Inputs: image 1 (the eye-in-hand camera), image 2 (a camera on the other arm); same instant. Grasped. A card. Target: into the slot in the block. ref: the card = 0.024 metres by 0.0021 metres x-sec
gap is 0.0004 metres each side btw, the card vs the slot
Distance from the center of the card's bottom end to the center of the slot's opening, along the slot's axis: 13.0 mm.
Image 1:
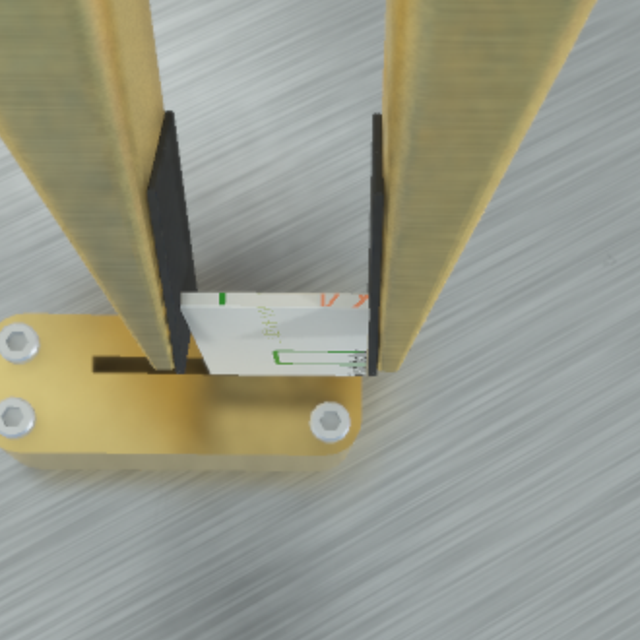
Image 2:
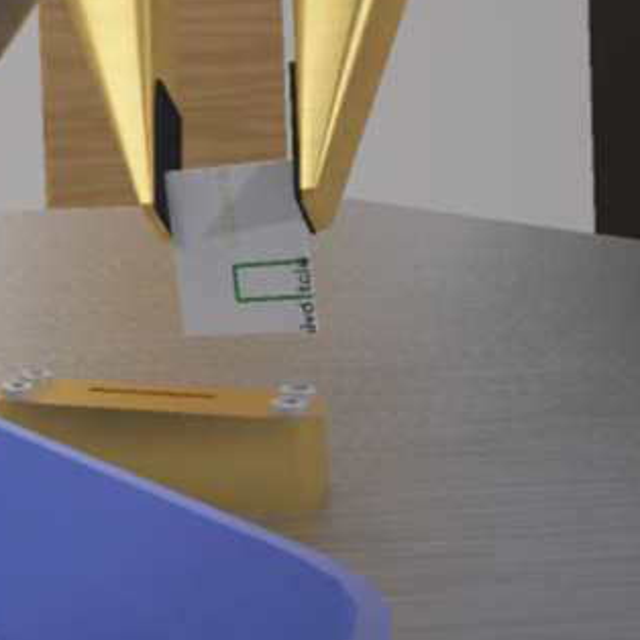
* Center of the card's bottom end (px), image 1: [288, 369]
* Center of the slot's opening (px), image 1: [167, 365]
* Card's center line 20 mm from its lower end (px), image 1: [280, 329]
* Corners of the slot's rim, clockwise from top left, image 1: [92, 355], [242, 358], [241, 375], [91, 372]
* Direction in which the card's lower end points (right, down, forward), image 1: [0.00, 0.22, 0.98]
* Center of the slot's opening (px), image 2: [150, 393]
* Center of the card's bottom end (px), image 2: [250, 334]
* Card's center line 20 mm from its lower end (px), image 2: [237, 228]
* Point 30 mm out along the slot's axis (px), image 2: [145, 241]
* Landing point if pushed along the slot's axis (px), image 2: [252, 403]
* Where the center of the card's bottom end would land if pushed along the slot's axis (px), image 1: [285, 388]
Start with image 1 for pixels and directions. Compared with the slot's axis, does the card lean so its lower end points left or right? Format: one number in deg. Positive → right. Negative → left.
5
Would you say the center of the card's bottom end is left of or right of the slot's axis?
Right
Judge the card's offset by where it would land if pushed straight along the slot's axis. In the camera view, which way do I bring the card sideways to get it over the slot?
To the left
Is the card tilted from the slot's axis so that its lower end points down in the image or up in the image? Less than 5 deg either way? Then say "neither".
neither
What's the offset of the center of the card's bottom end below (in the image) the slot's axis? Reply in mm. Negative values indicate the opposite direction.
3.4
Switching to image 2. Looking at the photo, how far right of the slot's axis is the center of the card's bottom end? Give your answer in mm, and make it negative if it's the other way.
18.7
